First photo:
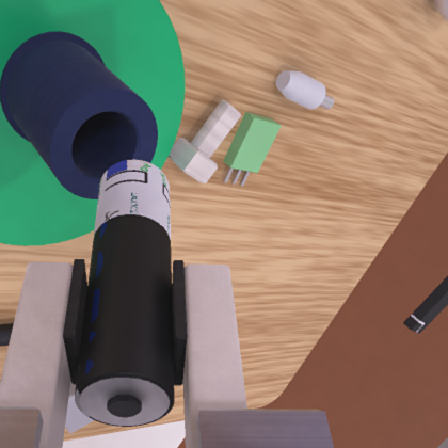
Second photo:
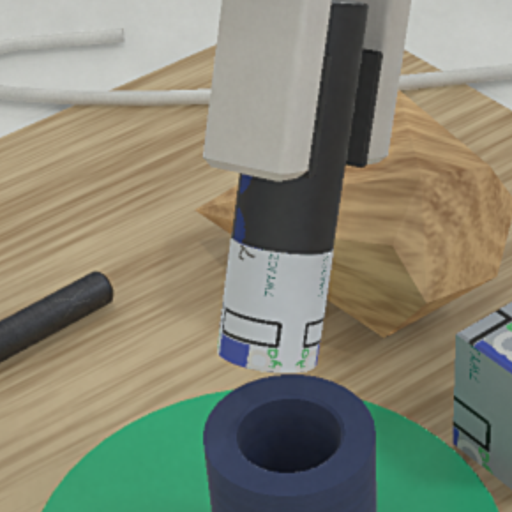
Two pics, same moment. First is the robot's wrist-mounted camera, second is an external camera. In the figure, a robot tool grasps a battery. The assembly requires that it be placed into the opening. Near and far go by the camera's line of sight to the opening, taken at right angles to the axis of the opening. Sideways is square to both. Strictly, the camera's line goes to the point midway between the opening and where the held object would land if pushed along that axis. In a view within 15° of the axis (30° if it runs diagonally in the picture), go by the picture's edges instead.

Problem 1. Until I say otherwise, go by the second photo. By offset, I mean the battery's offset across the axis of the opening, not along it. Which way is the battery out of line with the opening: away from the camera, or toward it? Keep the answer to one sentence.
It is out of line away from the camera.

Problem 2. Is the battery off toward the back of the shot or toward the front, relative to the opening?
Toward the back
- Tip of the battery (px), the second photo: x=266, y=358
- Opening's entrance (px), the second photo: x=288, y=432
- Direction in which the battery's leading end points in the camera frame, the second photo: [-0.11, 0.96, 0.25]
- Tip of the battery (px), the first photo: x=134, y=189
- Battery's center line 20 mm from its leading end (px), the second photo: x=281, y=252
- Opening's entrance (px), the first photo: x=106, y=147

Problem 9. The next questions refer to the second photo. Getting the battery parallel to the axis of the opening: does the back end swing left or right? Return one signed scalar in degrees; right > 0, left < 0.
-11

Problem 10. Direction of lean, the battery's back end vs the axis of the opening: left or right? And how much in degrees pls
11° right
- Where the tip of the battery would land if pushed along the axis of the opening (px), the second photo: x=271, y=427

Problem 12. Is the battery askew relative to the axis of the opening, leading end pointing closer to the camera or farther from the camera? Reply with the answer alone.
Closer
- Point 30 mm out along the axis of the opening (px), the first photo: x=155, y=202
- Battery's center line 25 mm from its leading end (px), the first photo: x=131, y=254
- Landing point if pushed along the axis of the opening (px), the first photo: x=107, y=158
